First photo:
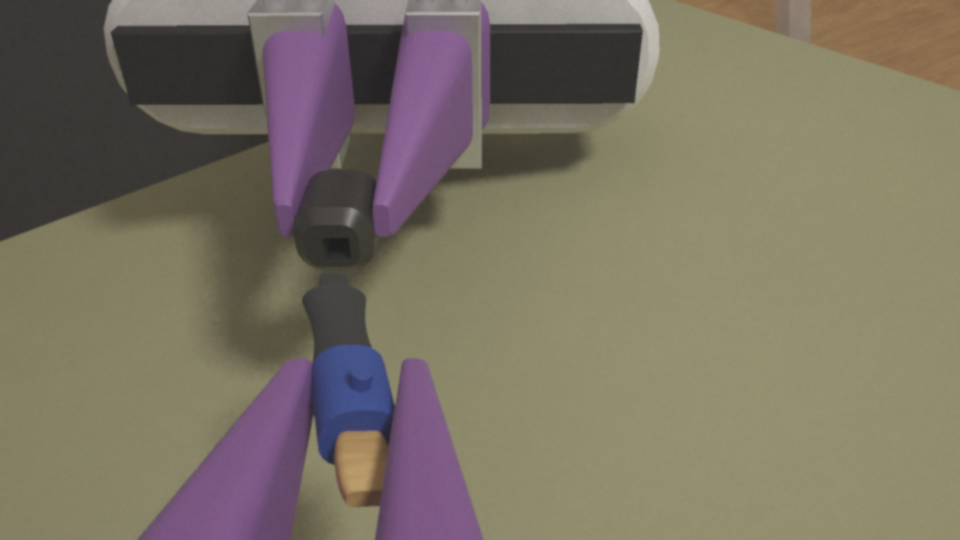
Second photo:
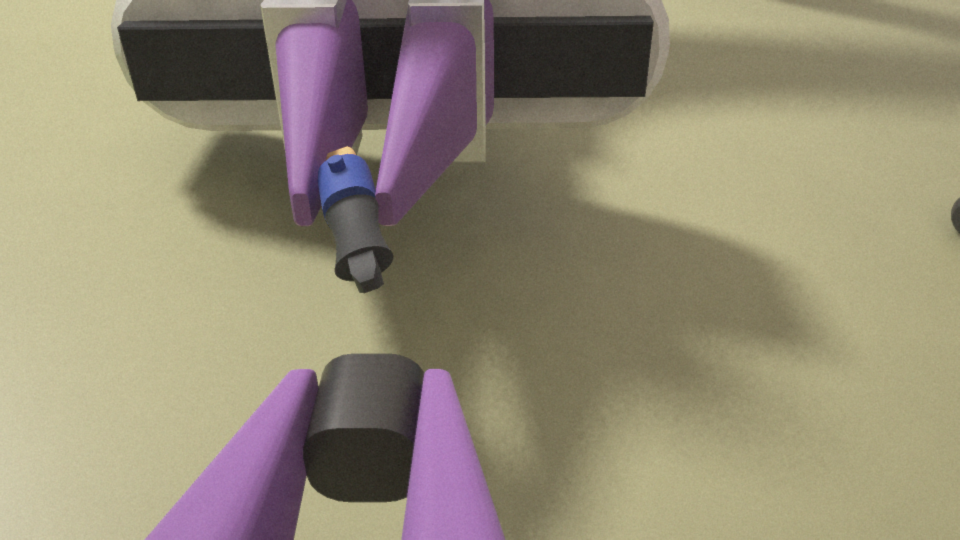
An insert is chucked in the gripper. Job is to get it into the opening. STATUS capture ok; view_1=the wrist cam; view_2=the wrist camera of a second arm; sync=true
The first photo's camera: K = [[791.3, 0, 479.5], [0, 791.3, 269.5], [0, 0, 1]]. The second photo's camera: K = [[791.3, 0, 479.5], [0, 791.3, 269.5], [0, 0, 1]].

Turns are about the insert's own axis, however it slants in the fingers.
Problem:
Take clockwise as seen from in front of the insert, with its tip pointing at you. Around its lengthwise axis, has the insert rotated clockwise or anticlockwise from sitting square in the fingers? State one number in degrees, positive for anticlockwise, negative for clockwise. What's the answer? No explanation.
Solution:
13
